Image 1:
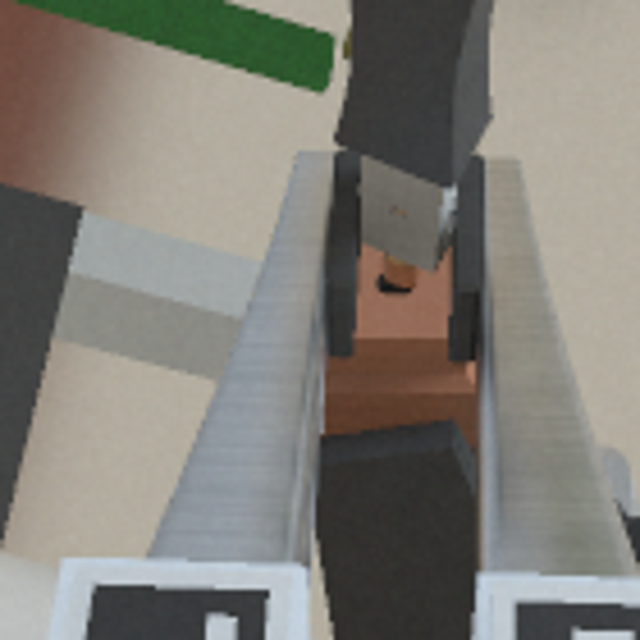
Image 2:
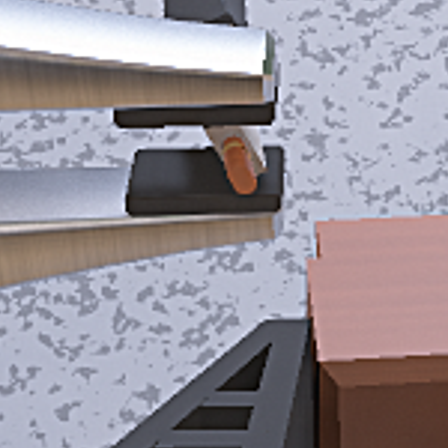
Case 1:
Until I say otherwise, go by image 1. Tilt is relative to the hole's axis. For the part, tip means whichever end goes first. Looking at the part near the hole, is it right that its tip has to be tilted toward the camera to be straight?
Yes
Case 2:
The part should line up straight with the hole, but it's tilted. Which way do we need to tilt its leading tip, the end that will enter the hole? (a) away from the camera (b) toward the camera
b
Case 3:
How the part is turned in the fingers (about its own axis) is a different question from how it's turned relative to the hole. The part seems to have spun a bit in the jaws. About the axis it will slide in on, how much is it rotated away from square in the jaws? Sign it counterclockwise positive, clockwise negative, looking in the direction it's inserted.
-23.1°
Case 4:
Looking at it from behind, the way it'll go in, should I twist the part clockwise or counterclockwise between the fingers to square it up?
counterclockwise
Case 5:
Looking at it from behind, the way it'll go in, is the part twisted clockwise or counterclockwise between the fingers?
clockwise
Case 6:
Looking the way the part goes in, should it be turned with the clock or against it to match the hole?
Against it
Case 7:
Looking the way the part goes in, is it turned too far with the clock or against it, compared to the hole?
With it
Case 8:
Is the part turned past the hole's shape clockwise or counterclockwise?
clockwise
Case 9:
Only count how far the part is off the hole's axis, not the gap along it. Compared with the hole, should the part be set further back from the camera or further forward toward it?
Further back
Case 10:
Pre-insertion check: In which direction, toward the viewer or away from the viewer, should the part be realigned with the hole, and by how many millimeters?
Away from the viewer, 12.6 mm
